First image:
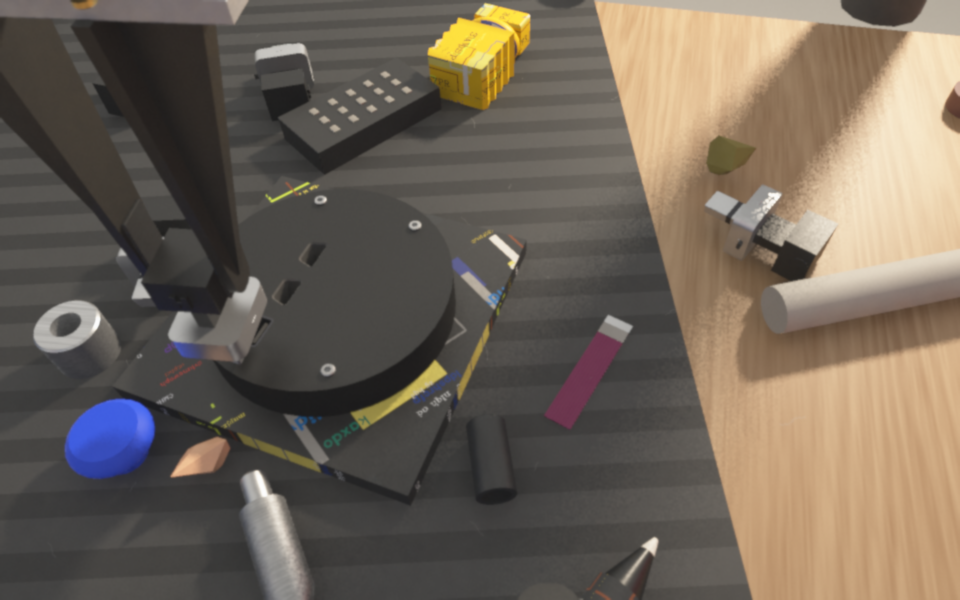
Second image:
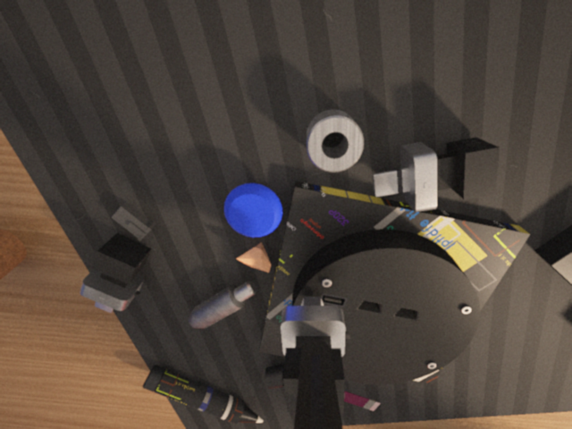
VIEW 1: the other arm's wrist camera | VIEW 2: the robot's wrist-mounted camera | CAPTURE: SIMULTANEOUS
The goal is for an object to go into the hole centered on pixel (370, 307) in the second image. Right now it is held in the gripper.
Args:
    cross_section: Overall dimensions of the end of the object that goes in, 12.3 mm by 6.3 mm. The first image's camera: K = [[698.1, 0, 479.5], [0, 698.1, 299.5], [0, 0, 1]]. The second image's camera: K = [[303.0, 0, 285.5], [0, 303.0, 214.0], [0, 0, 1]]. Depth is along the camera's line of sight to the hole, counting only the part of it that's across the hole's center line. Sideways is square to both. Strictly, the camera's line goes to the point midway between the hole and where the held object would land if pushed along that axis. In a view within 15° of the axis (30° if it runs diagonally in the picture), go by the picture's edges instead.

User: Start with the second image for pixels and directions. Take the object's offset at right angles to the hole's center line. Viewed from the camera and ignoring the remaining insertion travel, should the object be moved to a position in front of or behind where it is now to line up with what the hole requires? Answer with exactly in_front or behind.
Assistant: behind
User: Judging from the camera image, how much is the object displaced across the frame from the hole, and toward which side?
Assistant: 31.2 mm toward the left
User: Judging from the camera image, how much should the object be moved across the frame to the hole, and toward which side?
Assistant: 31.2 mm toward the right
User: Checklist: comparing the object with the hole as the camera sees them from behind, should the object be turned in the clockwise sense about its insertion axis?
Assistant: Yes
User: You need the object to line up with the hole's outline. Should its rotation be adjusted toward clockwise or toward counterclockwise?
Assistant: It should be adjusted toward clockwise.
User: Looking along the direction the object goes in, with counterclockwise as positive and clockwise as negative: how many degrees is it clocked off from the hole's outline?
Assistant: 15°
